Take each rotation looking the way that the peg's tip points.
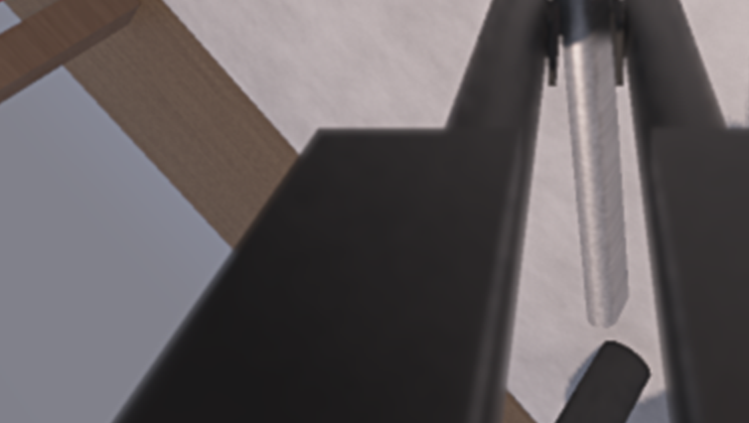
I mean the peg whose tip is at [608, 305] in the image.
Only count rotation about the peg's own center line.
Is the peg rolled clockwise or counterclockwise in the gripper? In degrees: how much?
Clockwise, 23°
